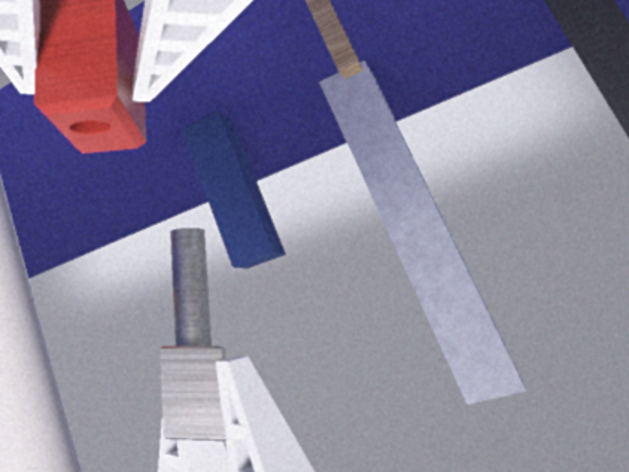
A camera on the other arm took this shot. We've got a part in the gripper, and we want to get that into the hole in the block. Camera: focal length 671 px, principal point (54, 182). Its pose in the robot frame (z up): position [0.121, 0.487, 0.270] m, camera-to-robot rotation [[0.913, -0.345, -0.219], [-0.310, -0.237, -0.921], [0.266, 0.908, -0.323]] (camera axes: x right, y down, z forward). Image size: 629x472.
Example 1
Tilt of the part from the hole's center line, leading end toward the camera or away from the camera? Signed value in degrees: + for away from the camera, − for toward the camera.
0
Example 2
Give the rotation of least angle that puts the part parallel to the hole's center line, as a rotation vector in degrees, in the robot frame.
[0, 0, 0]
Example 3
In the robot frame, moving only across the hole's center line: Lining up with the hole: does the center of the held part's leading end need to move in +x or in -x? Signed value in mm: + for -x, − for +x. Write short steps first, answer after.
Move right ≈ -23.3 mm, along [0.94, -0.18, 0.27]
Move away from the camera ≈ -14.1 mm, along [-0.18, -0.98, -0.05]
x: -23.3 × 0.94 + -14.1 × -0.18 = -19.4 mm
=> 19.4
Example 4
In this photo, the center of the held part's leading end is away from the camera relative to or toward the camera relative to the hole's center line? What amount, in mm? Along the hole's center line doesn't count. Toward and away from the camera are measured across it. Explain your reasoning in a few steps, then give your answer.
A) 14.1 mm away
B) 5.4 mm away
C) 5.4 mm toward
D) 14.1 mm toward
Leading end at (187, 230), hole at (90, 127)
Gap along the axis ≈ 24.1 mm
Pushed straight in, it lands at (182, 141)
Its miss has a component of 17.4 px away from the camera
Scale that way ≈ 1.23 px/mm
Offset = 17.4 / 1.23 = 14.1 mm
=> A
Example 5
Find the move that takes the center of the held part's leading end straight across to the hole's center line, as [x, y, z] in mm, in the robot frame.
[-19.6, 18.2, -5.6]
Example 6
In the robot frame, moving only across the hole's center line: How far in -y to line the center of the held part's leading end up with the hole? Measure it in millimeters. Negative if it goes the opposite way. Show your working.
Move right ≈ -23.3 mm, along [0.94, -0.18, 0.27]
Move away from the camera ≈ -14.1 mm, along [-0.18, -0.98, -0.05]
y: -23.3 × -0.18 + -14.1 × -0.98 = 18.0 mm
=> -18.0
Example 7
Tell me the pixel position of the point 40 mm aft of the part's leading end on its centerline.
(196, 394)
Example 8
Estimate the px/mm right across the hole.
4.0
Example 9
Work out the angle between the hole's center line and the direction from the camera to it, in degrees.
71°
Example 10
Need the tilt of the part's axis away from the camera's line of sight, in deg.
80°
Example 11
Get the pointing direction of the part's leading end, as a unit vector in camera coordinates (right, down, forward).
[0.00, -0.97, 0.25]
